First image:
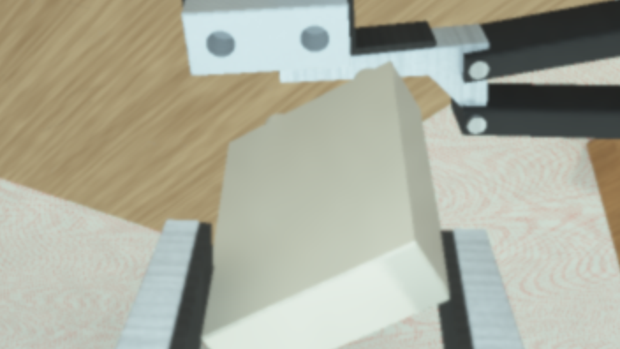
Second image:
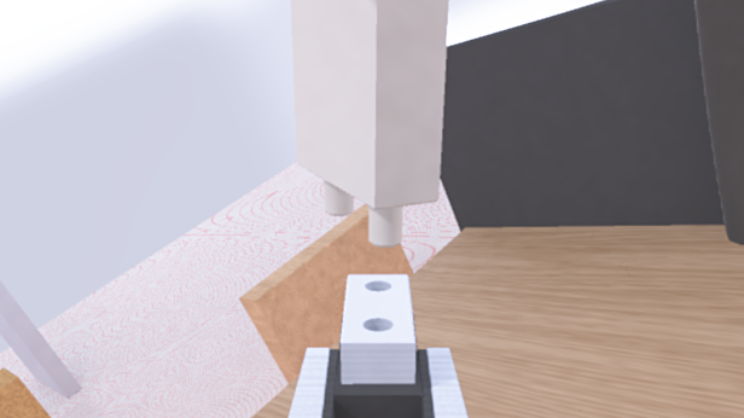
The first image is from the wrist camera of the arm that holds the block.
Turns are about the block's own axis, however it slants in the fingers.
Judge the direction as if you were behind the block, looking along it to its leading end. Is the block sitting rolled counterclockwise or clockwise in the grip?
Counterclockwise

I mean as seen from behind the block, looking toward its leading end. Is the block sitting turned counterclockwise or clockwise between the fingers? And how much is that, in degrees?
32° counterclockwise

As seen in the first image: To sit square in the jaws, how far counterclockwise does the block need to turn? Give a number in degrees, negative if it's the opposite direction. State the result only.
-32

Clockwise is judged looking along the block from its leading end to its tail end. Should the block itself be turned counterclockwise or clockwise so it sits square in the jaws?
Counterclockwise
